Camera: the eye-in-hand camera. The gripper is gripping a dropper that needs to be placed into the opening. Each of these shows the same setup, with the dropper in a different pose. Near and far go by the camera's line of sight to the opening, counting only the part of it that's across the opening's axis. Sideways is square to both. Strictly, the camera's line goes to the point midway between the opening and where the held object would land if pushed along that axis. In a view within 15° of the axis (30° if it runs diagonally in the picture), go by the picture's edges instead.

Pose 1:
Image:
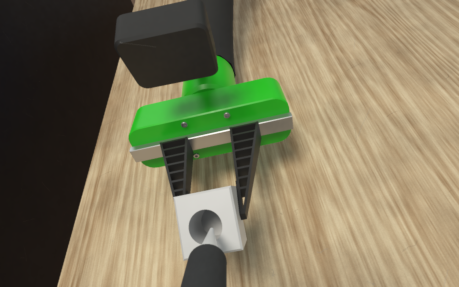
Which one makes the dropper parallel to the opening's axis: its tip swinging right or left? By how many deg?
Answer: 7° right
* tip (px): [211, 229]
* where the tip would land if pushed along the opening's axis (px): [213, 228]

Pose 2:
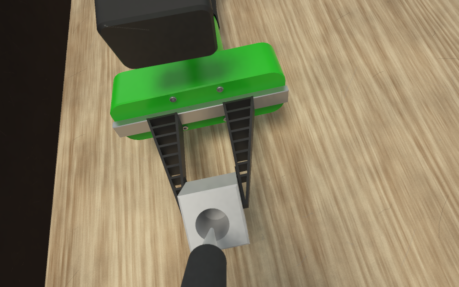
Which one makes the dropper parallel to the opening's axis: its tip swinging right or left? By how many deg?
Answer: 0°
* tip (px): [211, 229]
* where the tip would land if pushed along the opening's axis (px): [212, 224]

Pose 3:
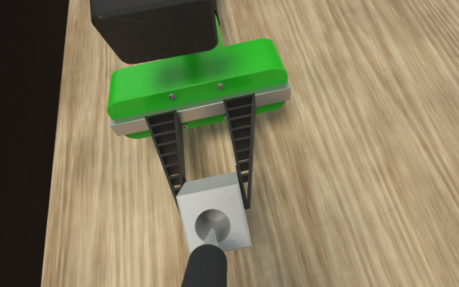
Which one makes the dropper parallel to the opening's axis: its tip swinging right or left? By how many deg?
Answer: 0°
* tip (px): [212, 229]
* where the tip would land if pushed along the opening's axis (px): [212, 229]

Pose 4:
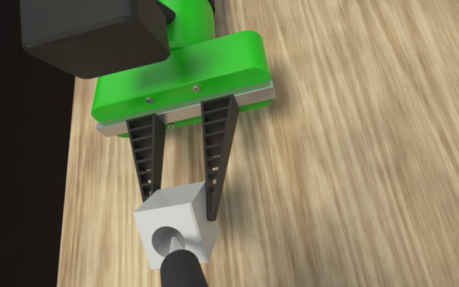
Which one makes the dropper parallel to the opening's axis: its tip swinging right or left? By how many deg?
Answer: 15° right
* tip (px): [173, 238]
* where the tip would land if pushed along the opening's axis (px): [175, 236]

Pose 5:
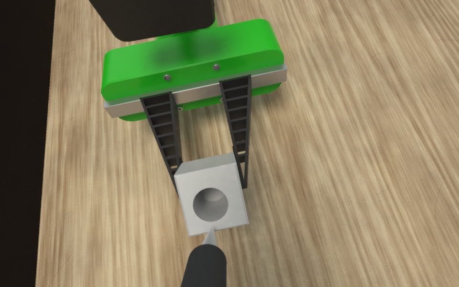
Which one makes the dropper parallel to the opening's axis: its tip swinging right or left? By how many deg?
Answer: 2° left
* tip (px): [211, 229]
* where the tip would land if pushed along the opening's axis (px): [211, 227]

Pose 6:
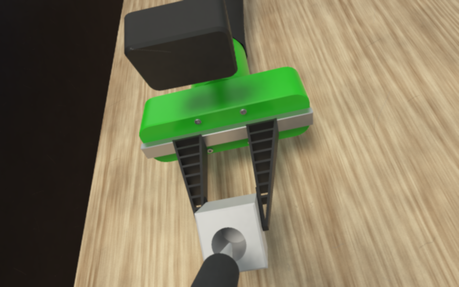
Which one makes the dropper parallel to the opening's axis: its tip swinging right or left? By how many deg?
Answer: 0°
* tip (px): [229, 244]
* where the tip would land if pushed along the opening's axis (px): [230, 243]

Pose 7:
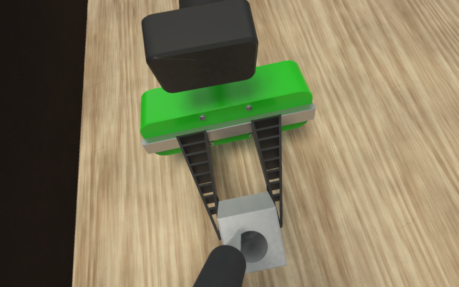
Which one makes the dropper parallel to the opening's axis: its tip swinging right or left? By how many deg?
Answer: 10° left
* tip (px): [239, 231]
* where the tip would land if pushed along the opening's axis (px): [238, 224]
